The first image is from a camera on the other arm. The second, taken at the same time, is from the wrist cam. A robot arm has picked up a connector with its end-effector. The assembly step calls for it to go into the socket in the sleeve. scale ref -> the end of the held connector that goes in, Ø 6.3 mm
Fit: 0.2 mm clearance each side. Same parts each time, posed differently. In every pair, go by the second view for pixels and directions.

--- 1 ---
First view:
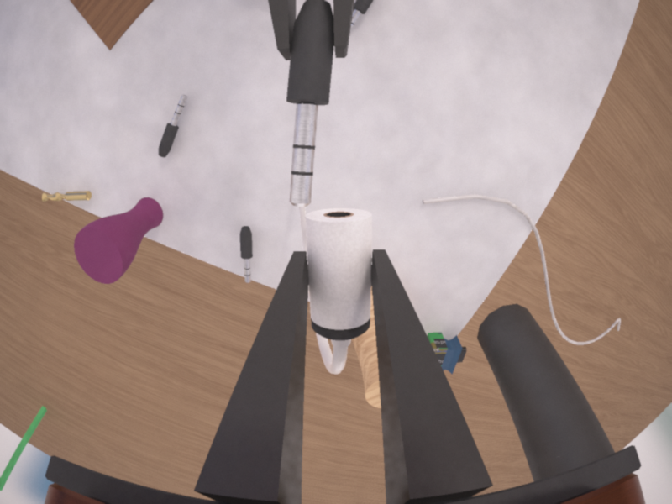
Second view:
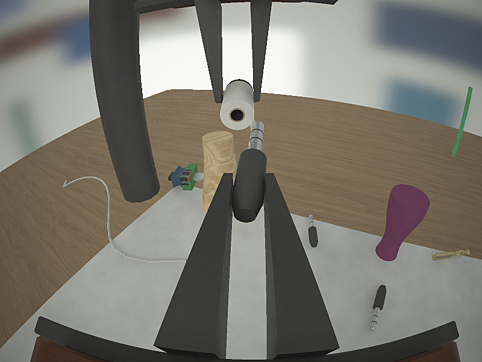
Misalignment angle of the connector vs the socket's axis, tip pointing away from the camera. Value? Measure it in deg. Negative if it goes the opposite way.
-1.6
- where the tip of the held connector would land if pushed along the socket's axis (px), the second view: [258, 123]

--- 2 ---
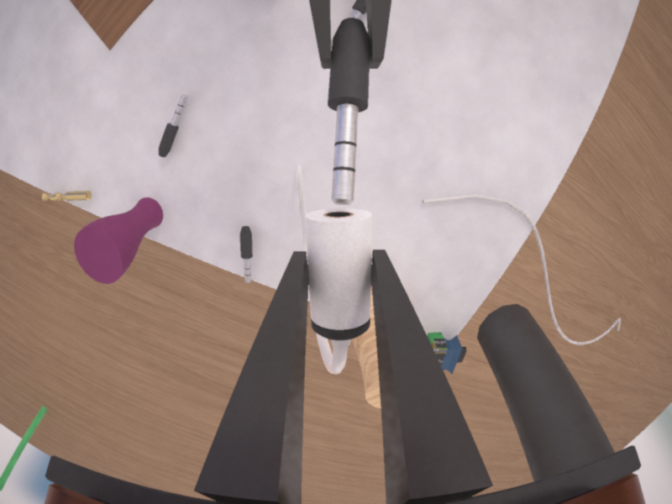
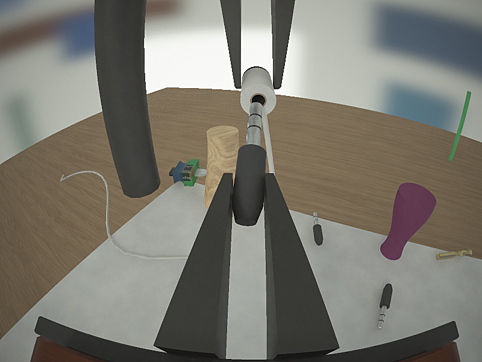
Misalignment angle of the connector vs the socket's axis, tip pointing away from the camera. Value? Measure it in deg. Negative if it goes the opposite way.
-17.6
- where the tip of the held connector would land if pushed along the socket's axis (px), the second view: [256, 103]
